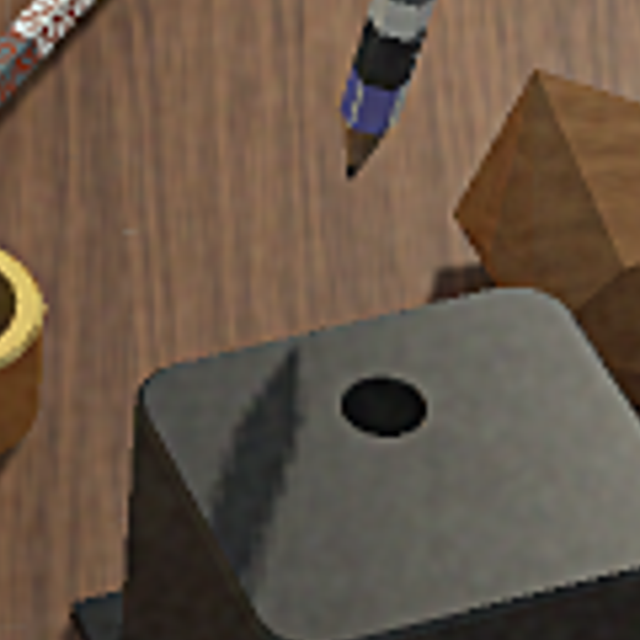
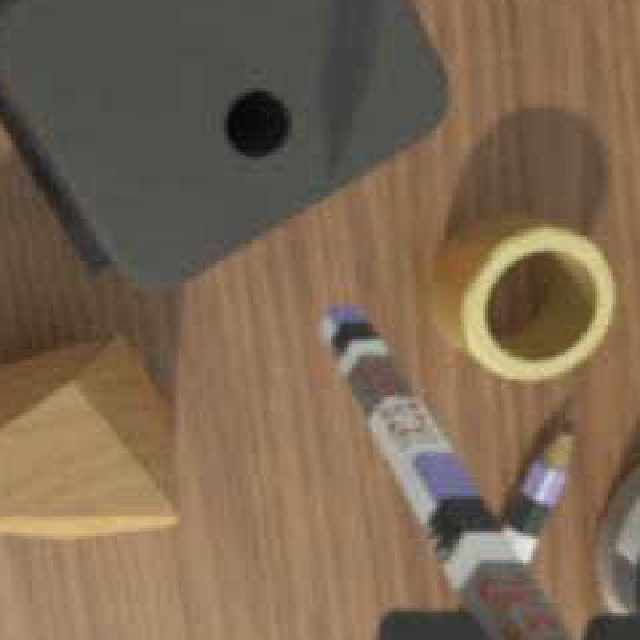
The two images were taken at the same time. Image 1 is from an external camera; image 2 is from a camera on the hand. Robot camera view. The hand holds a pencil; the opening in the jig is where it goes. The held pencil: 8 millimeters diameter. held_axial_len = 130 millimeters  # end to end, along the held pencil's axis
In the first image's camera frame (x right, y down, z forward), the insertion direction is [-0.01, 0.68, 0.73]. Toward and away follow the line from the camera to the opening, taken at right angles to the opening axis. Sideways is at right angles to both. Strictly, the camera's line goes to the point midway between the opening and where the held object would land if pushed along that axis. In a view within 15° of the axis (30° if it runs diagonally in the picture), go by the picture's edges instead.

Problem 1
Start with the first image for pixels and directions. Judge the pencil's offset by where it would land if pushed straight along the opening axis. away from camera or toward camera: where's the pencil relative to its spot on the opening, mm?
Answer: away from camera, 29 mm
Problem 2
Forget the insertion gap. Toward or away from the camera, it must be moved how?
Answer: Toward the camera
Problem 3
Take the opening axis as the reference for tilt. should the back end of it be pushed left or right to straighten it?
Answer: left
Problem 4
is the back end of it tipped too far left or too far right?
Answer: right
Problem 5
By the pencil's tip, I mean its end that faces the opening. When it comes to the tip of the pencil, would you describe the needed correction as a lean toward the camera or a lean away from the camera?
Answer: Away
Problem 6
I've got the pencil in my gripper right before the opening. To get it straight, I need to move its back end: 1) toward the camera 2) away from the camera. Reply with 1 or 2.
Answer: 1
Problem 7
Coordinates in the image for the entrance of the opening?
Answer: [384, 406]
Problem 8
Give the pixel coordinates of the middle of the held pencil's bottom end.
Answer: [349, 177]
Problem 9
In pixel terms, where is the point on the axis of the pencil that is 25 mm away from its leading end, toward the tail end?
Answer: [393, 32]
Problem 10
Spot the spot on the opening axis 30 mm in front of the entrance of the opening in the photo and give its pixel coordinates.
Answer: [403, 238]
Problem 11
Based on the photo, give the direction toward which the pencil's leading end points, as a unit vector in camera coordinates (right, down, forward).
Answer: [-0.17, 0.69, 0.70]
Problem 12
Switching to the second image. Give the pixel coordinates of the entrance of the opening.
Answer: [258, 123]
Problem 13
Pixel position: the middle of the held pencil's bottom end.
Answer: [332, 307]
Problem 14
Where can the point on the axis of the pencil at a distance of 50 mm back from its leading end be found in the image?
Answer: [401, 425]
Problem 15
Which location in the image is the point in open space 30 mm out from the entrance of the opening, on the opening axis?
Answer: [315, 147]
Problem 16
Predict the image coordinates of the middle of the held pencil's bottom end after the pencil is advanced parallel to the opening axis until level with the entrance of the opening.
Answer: [305, 286]
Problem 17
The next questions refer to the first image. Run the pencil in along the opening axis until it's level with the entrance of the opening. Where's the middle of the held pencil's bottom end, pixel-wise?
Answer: [341, 257]
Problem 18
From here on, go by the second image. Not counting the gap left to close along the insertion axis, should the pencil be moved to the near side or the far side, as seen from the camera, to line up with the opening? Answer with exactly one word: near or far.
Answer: near
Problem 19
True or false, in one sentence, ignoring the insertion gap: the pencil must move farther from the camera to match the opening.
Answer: False, it must not move farther from the camera.
